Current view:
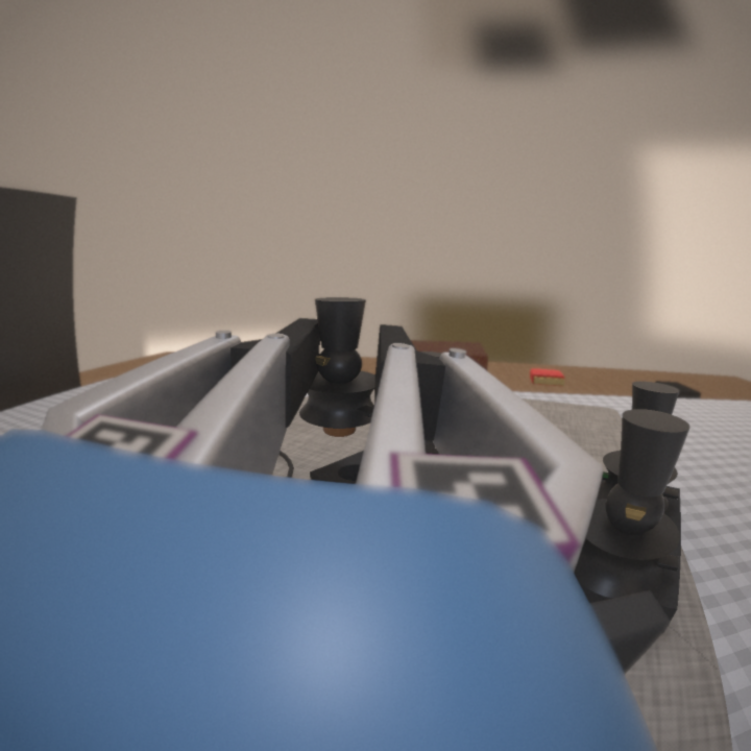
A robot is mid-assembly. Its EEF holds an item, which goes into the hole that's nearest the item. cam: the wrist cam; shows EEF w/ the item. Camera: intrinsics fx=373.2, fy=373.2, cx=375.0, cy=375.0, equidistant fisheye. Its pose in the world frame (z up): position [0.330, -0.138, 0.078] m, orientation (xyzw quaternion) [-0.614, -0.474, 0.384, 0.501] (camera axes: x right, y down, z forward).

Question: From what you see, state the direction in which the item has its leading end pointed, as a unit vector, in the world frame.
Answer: [-0.09, -0.01, -1.00]

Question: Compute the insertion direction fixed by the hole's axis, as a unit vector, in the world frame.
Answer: [0.00, 0.00, -1.00]

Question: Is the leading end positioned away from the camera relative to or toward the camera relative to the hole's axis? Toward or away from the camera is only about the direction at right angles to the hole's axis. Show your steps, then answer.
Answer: Leading end at (339, 430), hole at (356, 471)
Gap along the axis ≈ 17.5 mm
Pushed straight in, it lands at (340, 469)
Its miss has a component of 2.3 px away from the camera
Scale that way ≈ 1.07 px/mm
Offset = 2.3 / 1.07 = 2.1 mm
Final answer: Away

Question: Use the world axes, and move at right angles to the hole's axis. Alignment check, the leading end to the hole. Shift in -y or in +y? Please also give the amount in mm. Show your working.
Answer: Move right ≈ 6.4 mm, along [0.18, 0.98, 0.00]
Move away from the camera ≈ -2.1 mm, along [-0.98, 0.18, 0.00]
y: 6.4 × 0.98 + -2.1 × 0.18 = 5.9 mm
Final answer: 5.9 mm +y

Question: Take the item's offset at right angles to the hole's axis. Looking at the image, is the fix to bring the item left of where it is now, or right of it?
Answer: The fix is to bring it right.

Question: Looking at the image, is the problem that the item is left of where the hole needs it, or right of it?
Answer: It's left of it.

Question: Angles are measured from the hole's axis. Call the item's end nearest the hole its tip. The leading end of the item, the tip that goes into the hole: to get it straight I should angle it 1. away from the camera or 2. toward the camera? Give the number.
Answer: 2

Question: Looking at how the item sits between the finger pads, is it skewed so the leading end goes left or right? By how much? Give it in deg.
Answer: 3 deg right

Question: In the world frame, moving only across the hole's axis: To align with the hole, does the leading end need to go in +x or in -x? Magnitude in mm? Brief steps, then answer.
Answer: Move right ≈ 6.4 mm, along [0.18, 0.98, 0.00]
Move away from the camera ≈ -2.1 mm, along [-0.98, 0.18, 0.00]
x: 6.4 × 0.18 + -2.1 × -0.98 = 3.2 mm
Final answer: 3.2 mm +x

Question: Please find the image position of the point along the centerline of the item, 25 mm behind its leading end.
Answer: (339, 369)

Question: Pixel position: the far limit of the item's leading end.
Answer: (339, 423)

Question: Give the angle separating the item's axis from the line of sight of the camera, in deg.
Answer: 65

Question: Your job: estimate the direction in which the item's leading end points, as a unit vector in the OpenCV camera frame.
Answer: [-0.03, 0.96, 0.28]

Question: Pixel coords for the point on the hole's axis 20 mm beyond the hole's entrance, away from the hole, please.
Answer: (355, 425)

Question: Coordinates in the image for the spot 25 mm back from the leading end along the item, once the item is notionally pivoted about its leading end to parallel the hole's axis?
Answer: (338, 367)
